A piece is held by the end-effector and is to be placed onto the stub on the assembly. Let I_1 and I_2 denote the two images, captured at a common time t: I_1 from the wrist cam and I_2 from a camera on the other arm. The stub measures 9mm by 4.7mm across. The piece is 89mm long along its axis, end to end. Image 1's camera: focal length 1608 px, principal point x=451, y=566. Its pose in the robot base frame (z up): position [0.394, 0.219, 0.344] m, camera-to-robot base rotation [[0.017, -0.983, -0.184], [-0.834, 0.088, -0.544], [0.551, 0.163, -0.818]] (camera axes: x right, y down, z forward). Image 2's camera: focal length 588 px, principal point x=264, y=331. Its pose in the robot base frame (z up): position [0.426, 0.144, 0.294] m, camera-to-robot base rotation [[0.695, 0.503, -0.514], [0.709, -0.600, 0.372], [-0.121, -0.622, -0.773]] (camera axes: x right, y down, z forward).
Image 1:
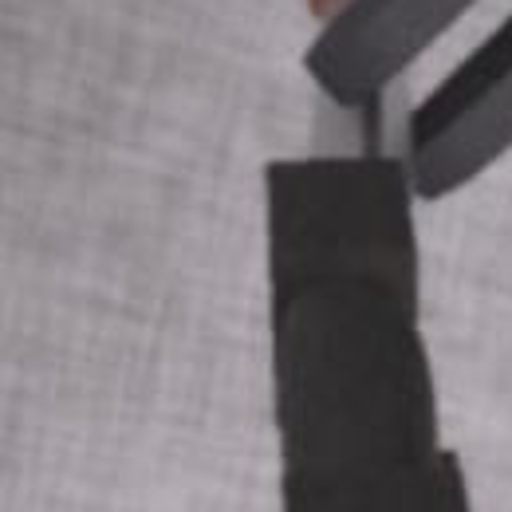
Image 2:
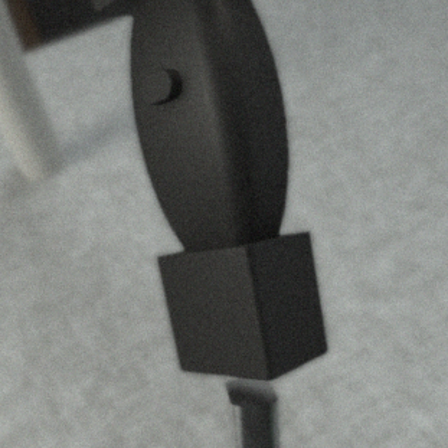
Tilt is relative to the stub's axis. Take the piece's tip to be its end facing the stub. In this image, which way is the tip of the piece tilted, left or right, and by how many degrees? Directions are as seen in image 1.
Left, 5 degrees

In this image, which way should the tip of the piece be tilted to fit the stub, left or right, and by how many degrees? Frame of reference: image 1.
Right, 5 degrees

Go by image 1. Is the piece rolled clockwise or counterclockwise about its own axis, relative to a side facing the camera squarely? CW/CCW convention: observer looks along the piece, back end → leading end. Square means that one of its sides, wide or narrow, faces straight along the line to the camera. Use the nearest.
clockwise

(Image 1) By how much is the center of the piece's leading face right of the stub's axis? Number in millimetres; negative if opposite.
-1.5

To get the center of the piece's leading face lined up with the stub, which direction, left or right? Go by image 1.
right

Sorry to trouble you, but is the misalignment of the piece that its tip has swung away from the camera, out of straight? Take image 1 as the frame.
No

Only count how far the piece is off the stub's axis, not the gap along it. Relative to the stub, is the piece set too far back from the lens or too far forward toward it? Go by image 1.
Too far back from the lens, 0.9 mm.

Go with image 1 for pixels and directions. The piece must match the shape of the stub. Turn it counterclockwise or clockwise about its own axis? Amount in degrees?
clockwise, 39 deg

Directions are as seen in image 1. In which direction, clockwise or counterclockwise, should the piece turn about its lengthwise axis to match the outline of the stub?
clockwise
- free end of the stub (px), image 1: x=357, y=221
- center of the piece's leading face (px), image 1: x=334, y=246
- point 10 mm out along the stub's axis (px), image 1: x=355, y=283
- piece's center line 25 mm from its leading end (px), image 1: x=357, y=463
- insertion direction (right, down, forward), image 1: [-0.04, -0.58, 0.82]
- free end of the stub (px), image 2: x=250, y=390
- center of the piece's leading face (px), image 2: x=253, y=362
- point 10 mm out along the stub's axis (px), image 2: x=244, y=293
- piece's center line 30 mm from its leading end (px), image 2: x=196, y=56
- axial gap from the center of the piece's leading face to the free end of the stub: 2.4 mm
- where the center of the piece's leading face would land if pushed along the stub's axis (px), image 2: x=254, y=385
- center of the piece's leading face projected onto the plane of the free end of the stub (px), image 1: x=335, y=232

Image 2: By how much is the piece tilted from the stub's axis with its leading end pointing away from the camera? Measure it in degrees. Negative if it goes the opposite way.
-1
